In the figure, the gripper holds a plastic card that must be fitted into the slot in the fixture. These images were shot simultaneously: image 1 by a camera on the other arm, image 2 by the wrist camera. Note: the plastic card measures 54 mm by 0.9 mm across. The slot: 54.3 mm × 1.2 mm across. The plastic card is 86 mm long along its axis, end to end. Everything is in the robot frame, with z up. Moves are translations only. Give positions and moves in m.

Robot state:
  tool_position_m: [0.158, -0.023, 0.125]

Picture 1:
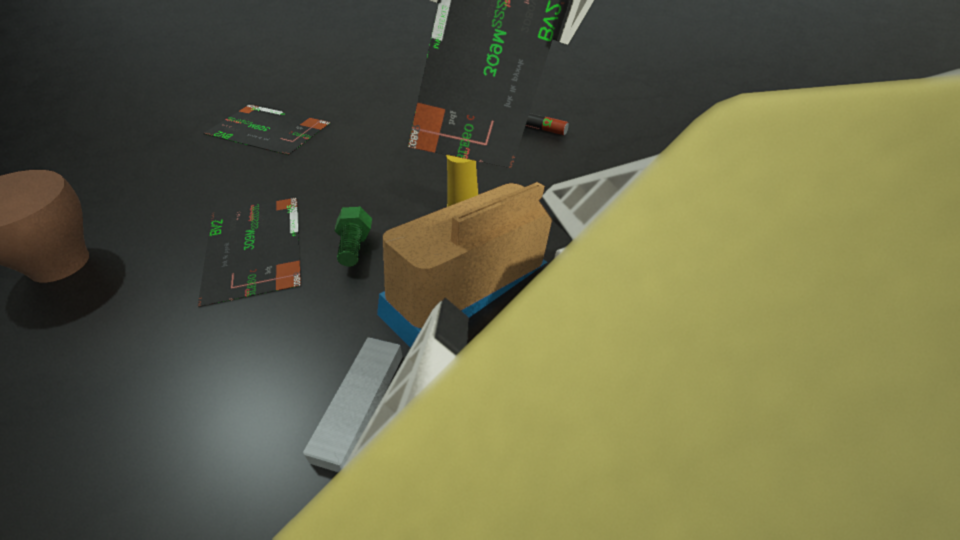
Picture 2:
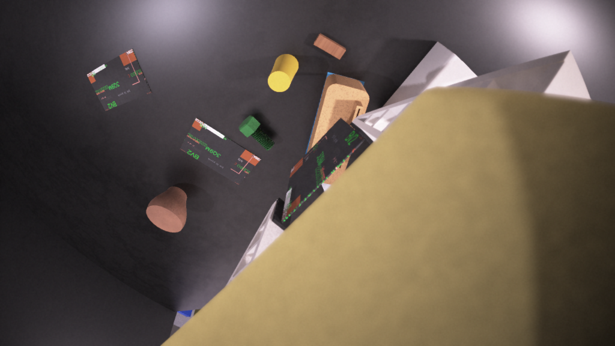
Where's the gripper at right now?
[0.158, -0.023, 0.125]
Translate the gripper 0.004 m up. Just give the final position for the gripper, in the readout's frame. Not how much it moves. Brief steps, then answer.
Now at [0.158, -0.023, 0.125]
Move by [0.000, 0.000, 0.004]
x: 0.158 + 0.000 = 0.158
y: -0.023 + 0.000 = -0.023
z: 0.125 + 0.004 = 0.129
So: [0.158, -0.023, 0.129]
